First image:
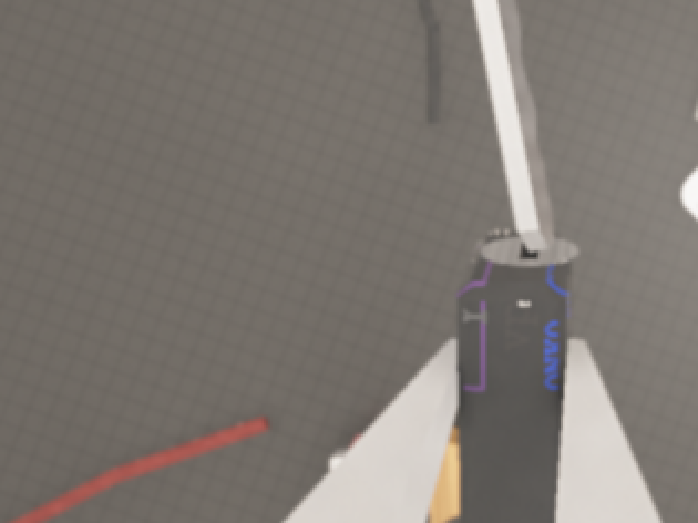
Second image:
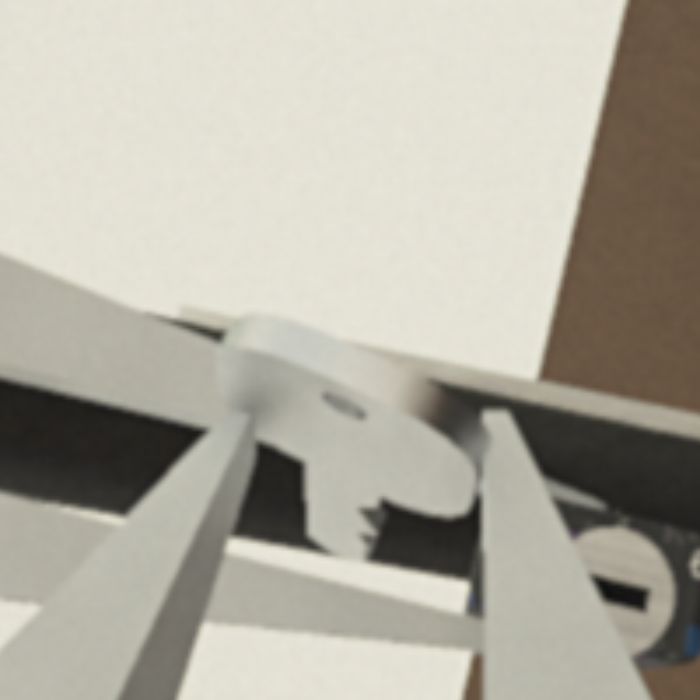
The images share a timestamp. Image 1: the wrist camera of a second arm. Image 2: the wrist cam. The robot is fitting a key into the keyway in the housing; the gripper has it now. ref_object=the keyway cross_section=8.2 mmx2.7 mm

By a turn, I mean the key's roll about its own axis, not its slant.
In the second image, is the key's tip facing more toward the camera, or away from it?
Away
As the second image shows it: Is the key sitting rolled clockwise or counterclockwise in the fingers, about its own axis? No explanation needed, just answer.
Clockwise
